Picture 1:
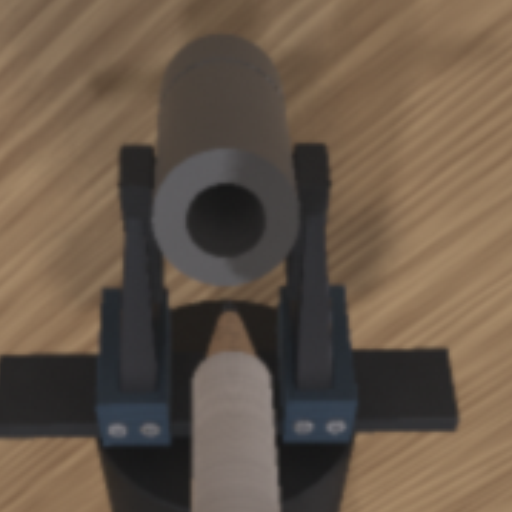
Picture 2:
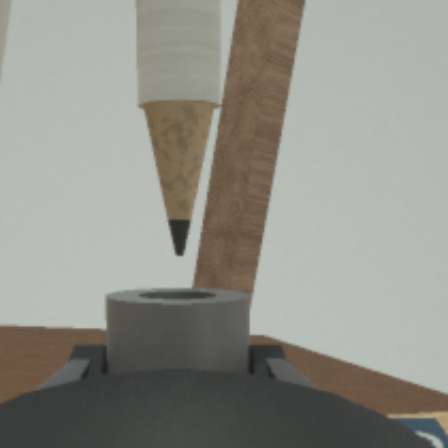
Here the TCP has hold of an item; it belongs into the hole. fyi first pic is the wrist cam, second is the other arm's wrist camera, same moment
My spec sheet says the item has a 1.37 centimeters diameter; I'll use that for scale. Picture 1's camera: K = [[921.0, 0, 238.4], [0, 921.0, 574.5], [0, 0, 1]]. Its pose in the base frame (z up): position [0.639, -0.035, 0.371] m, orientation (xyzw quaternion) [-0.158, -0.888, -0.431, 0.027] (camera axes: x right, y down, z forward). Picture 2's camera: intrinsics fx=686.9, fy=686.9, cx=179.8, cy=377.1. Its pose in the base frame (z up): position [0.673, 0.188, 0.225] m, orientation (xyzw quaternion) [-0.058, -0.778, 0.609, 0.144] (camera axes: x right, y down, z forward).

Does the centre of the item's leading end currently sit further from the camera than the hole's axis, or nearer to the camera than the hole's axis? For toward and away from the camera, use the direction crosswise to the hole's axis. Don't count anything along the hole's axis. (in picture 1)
further
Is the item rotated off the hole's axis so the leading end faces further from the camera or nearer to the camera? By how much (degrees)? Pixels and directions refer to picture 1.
0 degrees
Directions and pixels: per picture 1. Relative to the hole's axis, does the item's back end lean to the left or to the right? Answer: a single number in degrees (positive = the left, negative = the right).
0
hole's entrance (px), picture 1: (226, 221)
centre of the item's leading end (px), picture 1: (229, 302)
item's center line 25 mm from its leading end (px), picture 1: (231, 385)
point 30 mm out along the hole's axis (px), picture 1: (229, 316)
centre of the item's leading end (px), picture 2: (179, 255)
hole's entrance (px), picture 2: (177, 294)
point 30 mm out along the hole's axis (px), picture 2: (177, 131)
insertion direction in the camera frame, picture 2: [0.00, 0.97, 0.23]
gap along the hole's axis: 8.1 mm
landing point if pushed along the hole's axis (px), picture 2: (179, 302)
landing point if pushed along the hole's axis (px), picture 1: (228, 278)
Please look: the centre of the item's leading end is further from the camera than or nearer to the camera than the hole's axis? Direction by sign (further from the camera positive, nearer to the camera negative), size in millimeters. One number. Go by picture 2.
-12.1
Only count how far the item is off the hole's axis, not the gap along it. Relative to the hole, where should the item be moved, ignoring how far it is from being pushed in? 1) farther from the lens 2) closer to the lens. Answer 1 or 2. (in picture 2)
1
